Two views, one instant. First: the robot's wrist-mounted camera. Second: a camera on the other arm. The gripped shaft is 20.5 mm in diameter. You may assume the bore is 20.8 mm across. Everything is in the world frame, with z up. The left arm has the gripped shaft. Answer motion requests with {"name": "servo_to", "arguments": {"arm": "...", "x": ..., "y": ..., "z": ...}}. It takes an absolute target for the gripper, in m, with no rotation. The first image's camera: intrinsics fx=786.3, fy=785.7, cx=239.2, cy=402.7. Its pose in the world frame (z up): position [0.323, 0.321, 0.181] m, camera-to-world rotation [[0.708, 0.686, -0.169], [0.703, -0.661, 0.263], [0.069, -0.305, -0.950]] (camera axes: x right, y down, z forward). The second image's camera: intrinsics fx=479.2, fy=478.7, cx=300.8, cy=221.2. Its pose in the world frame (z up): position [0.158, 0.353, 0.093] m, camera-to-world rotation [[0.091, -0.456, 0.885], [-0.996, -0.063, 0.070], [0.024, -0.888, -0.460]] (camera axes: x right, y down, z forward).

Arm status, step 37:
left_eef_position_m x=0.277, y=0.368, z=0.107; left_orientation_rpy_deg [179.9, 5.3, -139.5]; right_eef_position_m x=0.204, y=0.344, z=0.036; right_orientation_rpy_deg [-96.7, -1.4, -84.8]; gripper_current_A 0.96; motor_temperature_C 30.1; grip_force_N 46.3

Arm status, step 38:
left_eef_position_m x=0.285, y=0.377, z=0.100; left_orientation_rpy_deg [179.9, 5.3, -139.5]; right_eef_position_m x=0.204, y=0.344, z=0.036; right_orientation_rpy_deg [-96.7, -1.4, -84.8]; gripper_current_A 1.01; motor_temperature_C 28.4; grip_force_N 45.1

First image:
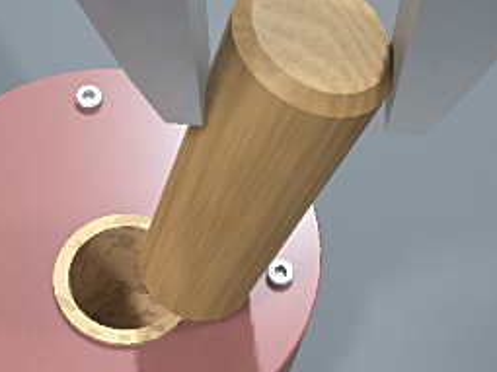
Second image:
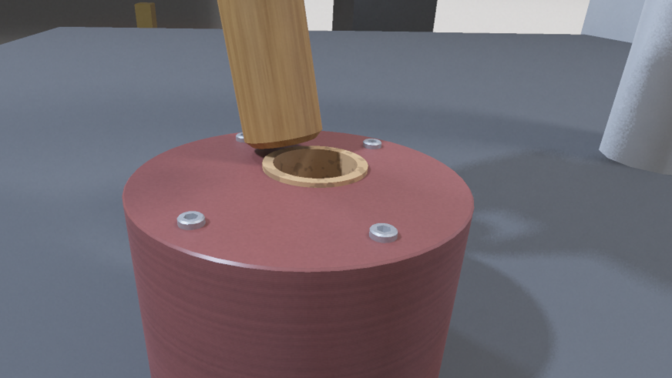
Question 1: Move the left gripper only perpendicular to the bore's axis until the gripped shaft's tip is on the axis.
{"name": "servo_to", "arguments": {"arm": "left", "x": 0.276, "y": 0.368, "z": 0.100}}

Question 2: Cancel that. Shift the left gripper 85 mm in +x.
{"name": "servo_to", "arguments": {"arm": "left", "x": 0.370, "y": 0.377, "z": 0.100}}

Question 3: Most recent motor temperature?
28.4 C

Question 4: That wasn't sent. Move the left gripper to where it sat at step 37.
{"name": "servo_to", "arguments": {"arm": "left", "x": 0.277, "y": 0.368, "z": 0.107}}
